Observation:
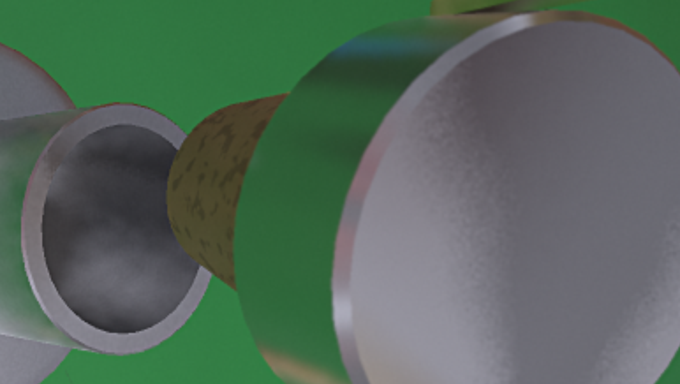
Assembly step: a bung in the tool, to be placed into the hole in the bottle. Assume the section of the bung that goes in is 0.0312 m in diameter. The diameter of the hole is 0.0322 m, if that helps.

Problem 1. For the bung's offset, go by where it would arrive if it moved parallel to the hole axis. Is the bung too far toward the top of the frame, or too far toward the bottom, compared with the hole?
Too far toward the top

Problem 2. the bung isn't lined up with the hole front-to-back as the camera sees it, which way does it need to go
forward, toward the camera

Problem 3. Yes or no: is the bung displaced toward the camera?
No

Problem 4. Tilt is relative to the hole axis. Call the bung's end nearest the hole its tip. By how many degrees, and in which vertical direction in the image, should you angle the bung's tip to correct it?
9° down

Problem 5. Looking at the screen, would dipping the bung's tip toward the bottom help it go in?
Yes

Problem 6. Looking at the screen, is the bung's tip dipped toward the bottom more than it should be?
No

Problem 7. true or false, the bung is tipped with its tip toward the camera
false

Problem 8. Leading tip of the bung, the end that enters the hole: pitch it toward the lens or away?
Toward the lens

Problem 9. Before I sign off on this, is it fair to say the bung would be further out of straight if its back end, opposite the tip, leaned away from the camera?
No
